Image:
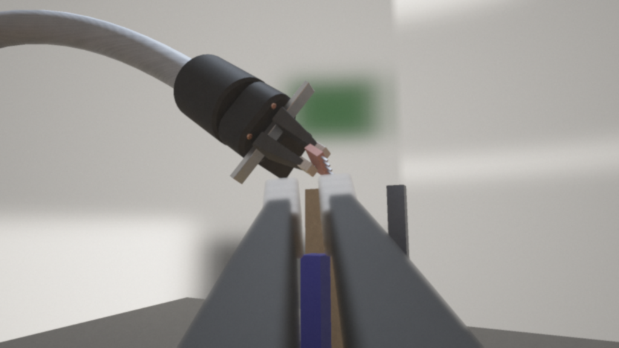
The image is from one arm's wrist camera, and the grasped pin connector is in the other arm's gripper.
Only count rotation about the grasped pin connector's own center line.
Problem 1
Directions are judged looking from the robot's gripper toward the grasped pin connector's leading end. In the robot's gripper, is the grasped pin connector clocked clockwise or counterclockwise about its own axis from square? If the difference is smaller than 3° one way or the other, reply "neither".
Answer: Counterclockwise
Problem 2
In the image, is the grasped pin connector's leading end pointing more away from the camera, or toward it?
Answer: Toward
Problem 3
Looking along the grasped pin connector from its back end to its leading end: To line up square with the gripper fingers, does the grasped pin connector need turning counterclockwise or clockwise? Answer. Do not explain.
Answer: Clockwise
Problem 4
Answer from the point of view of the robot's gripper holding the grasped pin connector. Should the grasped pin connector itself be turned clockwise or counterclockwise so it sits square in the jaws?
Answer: Clockwise
